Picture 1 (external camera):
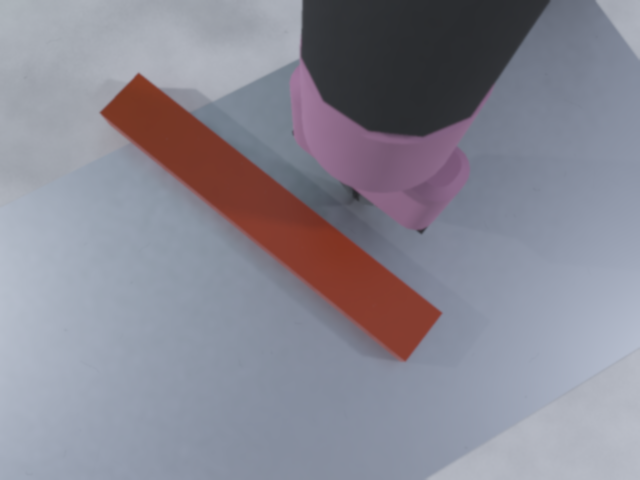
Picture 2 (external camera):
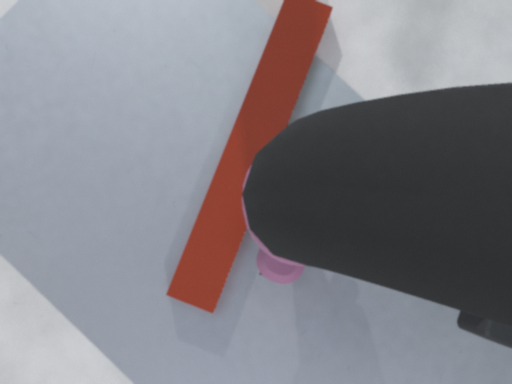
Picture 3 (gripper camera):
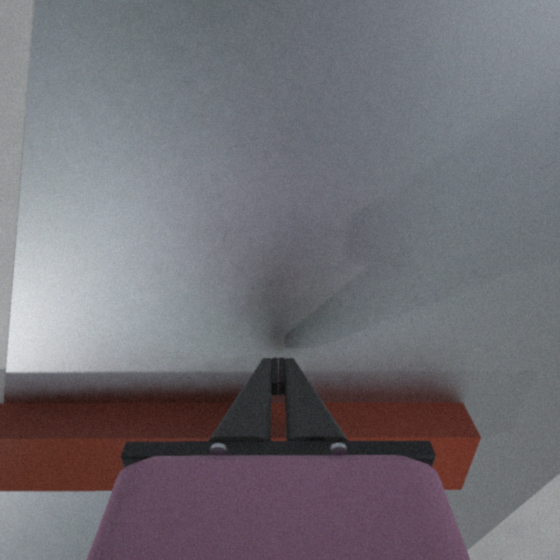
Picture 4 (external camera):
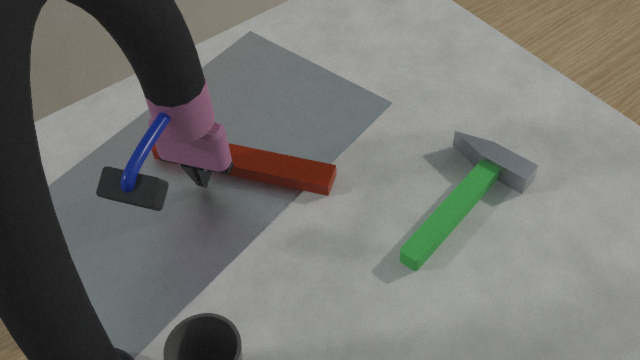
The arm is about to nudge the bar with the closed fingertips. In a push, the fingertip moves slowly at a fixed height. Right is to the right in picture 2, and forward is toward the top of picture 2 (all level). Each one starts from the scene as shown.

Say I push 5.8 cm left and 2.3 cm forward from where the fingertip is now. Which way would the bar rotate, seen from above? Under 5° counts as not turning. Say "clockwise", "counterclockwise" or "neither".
clockwise

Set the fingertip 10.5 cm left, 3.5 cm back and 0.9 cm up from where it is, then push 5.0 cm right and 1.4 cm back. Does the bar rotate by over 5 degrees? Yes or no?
Yes

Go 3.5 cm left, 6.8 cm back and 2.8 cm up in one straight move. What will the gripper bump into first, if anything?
Nothing

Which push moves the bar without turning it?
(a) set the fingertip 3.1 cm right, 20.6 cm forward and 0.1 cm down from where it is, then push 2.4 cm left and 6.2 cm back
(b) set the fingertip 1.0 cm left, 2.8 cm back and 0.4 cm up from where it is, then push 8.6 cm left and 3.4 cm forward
(a)

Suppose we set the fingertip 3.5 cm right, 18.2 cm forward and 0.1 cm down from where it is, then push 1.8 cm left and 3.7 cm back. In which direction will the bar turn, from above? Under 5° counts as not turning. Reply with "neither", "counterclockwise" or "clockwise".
neither

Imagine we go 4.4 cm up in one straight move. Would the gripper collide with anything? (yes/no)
no

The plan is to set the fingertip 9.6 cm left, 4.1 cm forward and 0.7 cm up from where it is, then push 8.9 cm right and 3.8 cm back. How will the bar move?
It slides, and turns counterclockwise by about 25° (seen from above).

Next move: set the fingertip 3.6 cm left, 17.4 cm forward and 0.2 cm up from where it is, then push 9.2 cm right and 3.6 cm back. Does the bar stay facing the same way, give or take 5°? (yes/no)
no

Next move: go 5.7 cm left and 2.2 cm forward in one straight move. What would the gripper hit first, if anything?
The bar
